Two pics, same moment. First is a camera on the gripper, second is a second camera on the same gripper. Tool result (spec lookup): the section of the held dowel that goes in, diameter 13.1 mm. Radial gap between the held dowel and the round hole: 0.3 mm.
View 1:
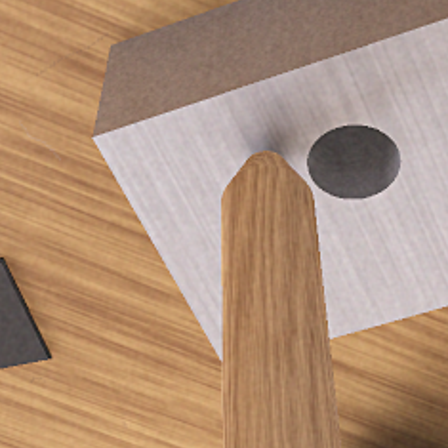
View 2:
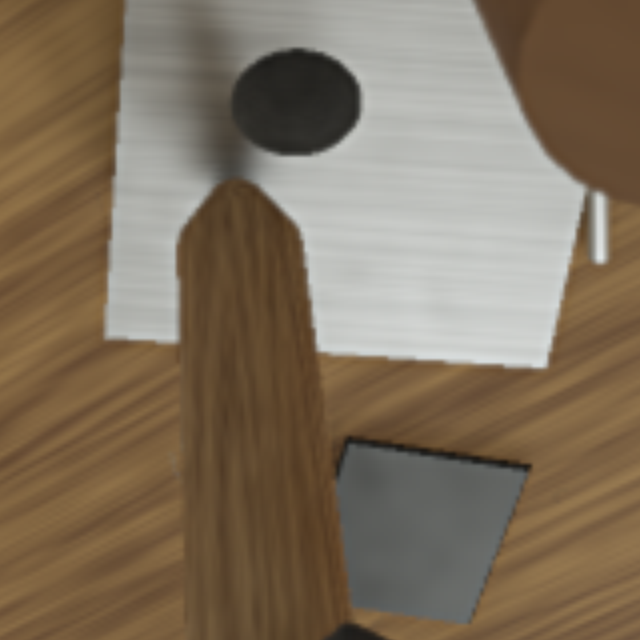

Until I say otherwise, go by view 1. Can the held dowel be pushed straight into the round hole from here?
Not yet. Move the held dowel 13 mm right and 1 mm away from the camera. Then push it straight in.
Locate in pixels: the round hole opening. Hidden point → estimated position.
(353, 162)
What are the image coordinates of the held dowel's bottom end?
(265, 167)
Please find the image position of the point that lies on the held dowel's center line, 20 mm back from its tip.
(271, 265)
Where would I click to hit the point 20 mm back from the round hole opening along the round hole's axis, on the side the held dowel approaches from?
(364, 257)
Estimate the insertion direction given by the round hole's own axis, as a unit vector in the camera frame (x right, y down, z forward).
[0.05, -0.45, 0.89]
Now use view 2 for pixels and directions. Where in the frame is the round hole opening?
(296, 103)
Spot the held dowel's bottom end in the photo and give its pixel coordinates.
(236, 201)
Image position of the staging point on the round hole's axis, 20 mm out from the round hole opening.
(308, 228)
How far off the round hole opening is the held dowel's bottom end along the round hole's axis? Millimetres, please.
2 mm
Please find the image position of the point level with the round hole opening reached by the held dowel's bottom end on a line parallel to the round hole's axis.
(235, 190)
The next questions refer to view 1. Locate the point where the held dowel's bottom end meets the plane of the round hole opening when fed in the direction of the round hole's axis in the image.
(265, 159)
